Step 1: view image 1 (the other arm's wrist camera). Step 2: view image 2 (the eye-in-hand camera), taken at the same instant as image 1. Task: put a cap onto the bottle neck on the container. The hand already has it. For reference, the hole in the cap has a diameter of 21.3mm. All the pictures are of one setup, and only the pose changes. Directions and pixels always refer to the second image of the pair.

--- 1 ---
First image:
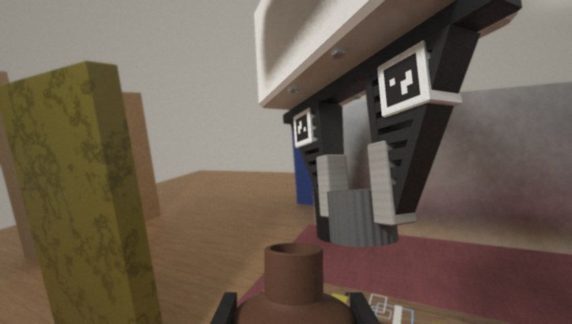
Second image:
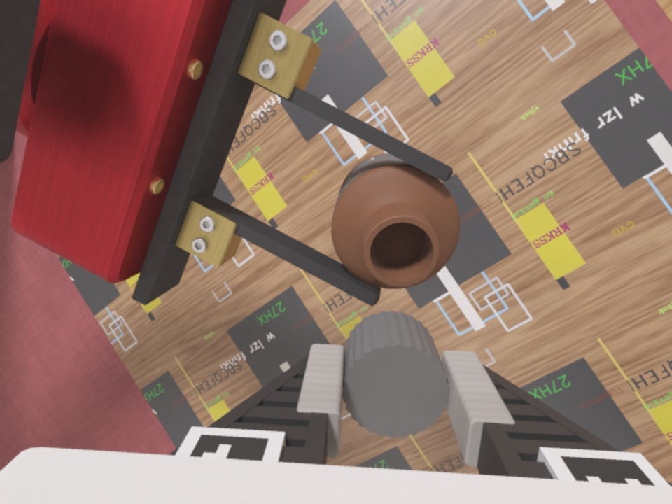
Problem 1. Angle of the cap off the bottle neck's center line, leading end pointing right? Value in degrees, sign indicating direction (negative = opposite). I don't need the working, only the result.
-1.2
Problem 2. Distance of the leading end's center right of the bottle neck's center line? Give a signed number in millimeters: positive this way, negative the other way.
-8.0

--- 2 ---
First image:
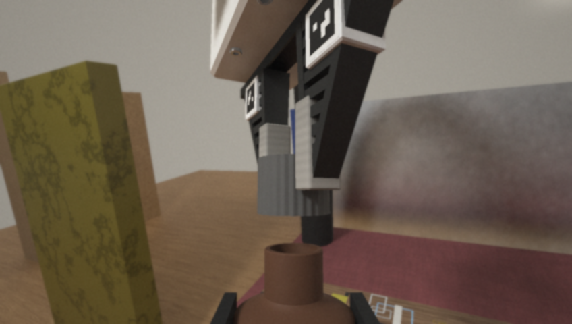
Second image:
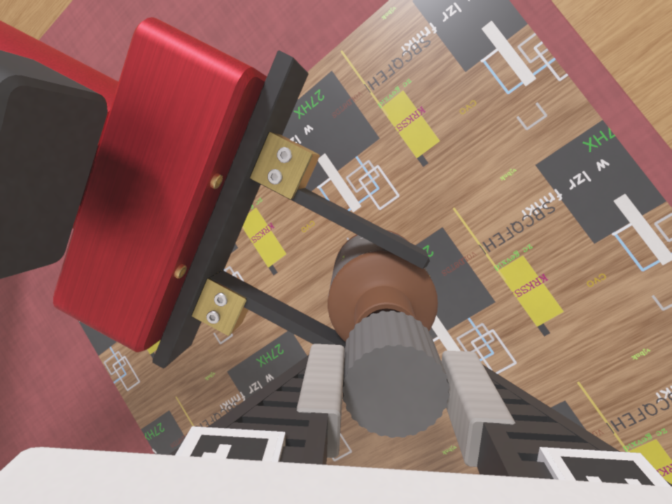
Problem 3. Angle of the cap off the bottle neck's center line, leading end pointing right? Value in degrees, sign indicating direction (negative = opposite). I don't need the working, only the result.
0.0
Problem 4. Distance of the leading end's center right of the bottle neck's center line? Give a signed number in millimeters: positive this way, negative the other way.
0.0
